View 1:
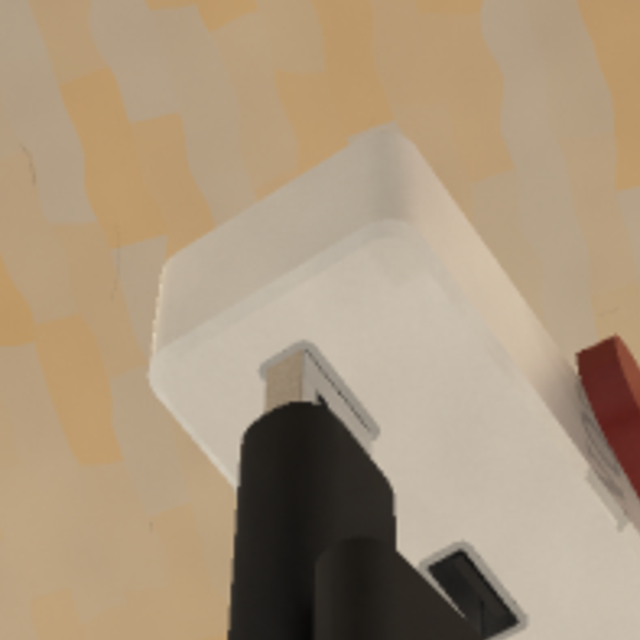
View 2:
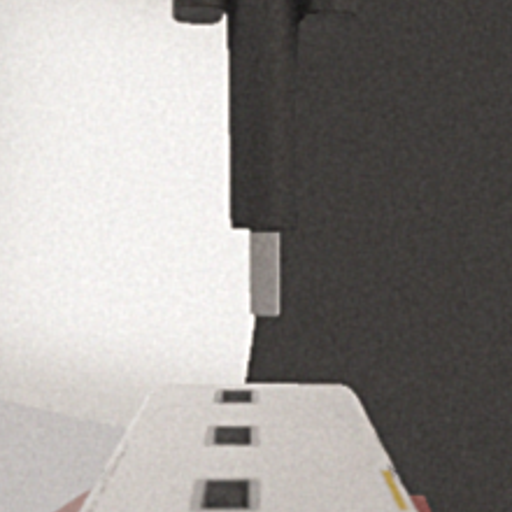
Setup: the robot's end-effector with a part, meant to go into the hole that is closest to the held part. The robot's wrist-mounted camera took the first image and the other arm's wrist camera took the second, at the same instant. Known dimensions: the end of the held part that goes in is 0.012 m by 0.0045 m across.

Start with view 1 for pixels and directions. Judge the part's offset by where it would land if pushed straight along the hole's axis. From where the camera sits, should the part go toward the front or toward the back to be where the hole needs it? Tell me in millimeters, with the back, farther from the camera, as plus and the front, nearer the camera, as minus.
+7.4 mm
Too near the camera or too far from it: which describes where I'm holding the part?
Too near the camera.
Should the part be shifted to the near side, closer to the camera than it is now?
No
